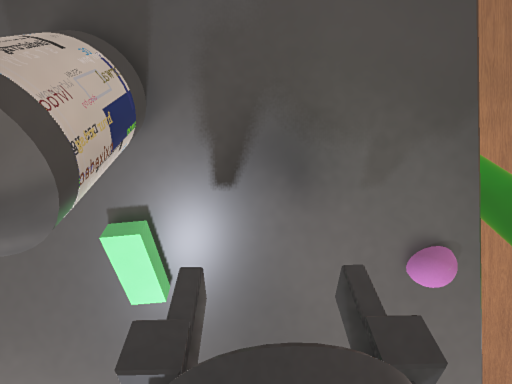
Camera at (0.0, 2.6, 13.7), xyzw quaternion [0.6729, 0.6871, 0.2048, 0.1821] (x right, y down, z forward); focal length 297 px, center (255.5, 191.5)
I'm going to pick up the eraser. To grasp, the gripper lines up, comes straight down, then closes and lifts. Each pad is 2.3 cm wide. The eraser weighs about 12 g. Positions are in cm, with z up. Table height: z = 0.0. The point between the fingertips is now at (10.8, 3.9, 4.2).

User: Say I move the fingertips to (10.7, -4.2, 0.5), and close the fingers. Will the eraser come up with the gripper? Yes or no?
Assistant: Yes

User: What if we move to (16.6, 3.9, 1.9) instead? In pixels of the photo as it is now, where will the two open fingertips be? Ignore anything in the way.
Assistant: (215, 318) and (312, 316)

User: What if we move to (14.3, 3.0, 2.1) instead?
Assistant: (197, 296) and (304, 294)
